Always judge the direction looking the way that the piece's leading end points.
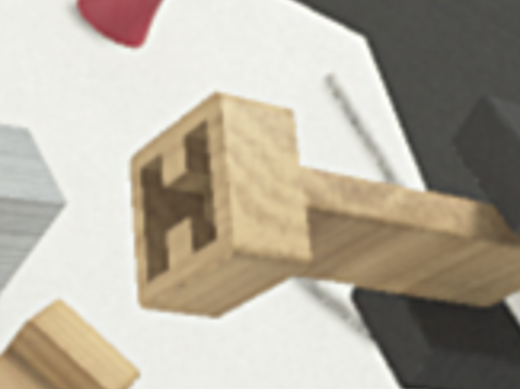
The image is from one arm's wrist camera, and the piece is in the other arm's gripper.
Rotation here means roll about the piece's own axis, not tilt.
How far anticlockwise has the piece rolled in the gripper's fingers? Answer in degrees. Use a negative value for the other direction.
29

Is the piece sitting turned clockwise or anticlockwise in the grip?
anticlockwise
